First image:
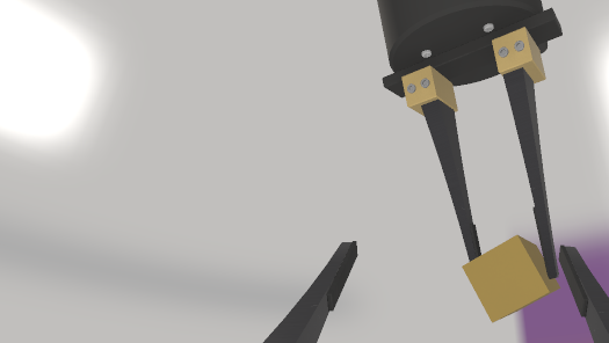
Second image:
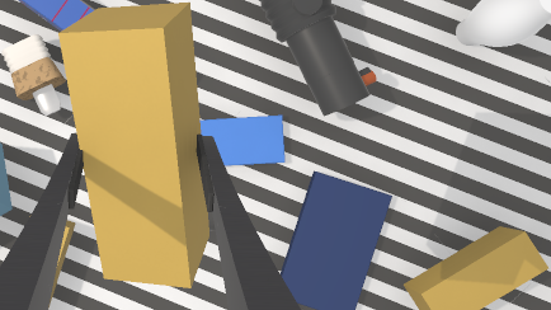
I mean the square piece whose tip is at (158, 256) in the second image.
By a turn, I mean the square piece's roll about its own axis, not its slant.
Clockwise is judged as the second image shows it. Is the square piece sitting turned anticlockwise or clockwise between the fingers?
clockwise
